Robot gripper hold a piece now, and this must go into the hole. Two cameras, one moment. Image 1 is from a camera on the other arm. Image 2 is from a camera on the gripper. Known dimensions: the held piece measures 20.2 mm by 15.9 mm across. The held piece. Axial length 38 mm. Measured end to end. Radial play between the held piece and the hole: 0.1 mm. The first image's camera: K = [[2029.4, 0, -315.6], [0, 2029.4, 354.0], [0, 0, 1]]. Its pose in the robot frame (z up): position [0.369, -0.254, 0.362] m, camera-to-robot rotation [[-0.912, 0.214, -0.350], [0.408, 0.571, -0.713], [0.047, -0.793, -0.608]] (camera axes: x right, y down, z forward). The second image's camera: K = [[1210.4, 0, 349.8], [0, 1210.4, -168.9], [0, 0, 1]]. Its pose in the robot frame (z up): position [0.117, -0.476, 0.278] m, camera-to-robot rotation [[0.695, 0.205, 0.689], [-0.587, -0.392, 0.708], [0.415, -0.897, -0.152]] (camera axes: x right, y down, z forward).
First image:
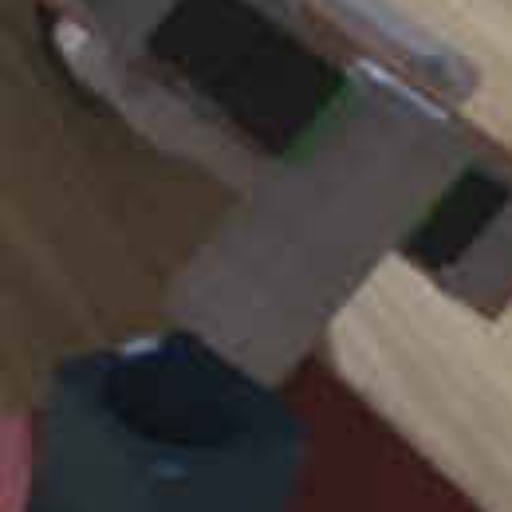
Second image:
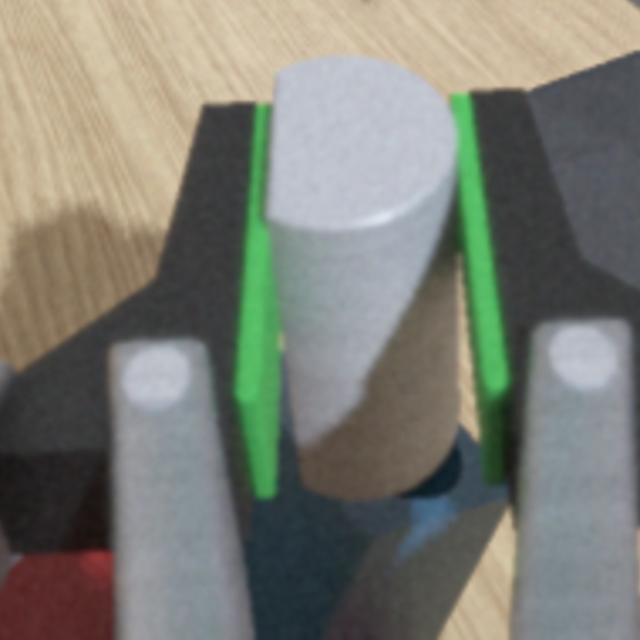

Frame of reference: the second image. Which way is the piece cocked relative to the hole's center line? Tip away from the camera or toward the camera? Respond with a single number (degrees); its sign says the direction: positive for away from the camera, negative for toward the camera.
30
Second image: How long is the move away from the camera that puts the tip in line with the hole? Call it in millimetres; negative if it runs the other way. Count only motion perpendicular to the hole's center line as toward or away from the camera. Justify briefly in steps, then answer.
The second image: tip at (361, 404), hole at (376, 424)
The first image: tip at (225, 344), hole at (179, 398)
Let g be the gap along the axis, d the offset away from the second image's camera, and s the offset to the right in the second image
s ≈ -2.3 mm
In the second image it looks 0.8 mm out along the axis: 0.85 g + 0.52 d = 0.8
In the first image it looks 8.0 mm out along the axis: 0.8 g - 0.58 d + 0.14 s = 8.0
Solving: g = 5.3 mm, d = -7.1 mm
Final answer: 7.1
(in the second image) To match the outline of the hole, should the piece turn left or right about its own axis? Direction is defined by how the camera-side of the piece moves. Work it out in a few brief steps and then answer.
Across its tip, its midline runs from (283, 407) to (439, 400)
Matched to the hole, that would run from (296, 450) to (422, 360)
So it's rolled about 35° left
Final answer: Right
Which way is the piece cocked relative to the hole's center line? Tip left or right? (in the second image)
Right
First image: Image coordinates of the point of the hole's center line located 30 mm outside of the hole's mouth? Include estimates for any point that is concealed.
(228, 202)
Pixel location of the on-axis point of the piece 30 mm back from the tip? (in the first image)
(380, 158)
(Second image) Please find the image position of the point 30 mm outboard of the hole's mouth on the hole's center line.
(497, 186)
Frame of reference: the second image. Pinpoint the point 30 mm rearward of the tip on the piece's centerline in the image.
(343, 198)
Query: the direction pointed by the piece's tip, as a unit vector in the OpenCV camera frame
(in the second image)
[0.06, 0.85, 0.52]
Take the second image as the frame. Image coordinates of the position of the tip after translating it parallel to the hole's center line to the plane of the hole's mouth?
(339, 446)
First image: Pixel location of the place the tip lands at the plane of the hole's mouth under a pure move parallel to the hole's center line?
(217, 377)
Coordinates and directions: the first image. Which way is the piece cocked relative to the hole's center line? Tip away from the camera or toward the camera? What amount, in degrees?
Toward, 26°
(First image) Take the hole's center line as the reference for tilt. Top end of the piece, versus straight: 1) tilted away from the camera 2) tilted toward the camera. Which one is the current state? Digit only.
1
